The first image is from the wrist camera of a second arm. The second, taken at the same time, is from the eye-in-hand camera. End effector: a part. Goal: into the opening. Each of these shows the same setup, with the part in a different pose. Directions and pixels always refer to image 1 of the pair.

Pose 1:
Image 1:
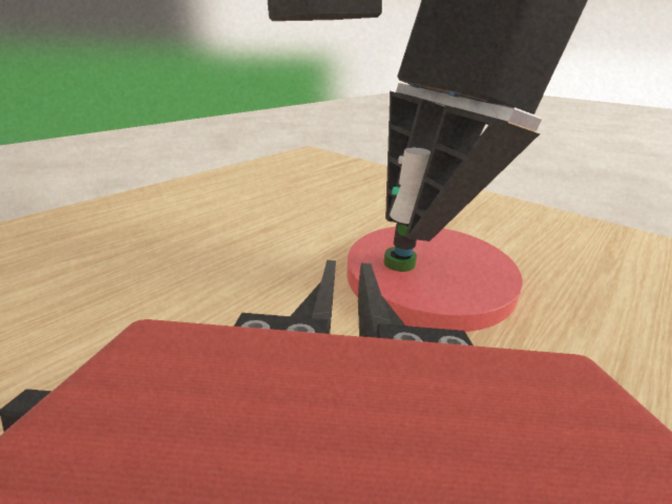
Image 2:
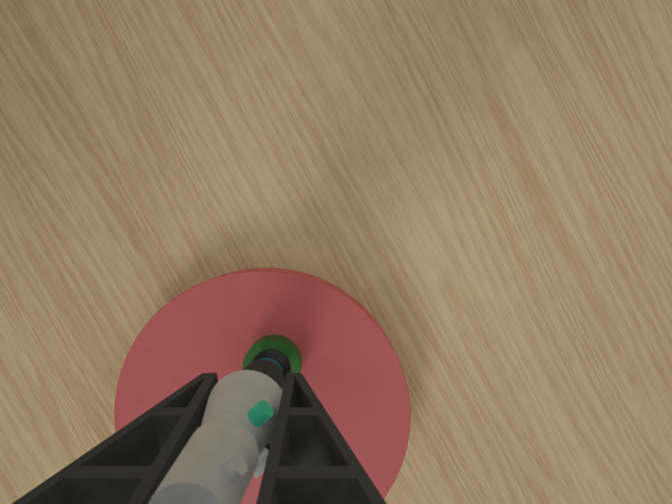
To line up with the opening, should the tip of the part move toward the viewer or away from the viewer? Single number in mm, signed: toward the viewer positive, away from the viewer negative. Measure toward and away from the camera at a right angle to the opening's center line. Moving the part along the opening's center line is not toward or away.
-0.5
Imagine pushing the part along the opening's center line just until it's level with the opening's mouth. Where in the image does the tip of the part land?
(403, 254)
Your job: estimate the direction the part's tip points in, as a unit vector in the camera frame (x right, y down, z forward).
[-0.03, 0.86, 0.50]

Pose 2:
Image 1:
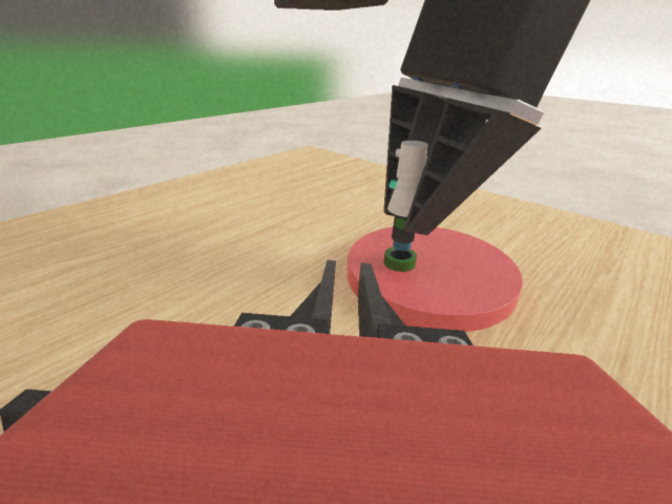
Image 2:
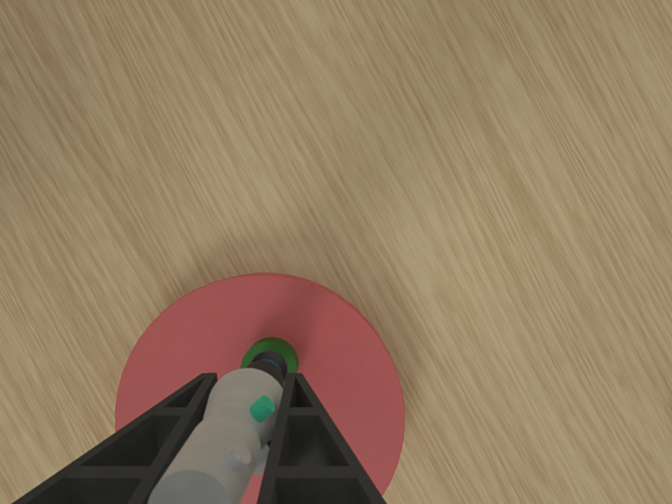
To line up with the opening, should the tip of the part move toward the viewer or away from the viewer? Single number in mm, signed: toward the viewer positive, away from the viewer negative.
0.0
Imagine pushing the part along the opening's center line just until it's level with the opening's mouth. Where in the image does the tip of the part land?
(400, 254)
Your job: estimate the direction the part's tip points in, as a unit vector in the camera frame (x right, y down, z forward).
[-0.03, 0.87, 0.49]
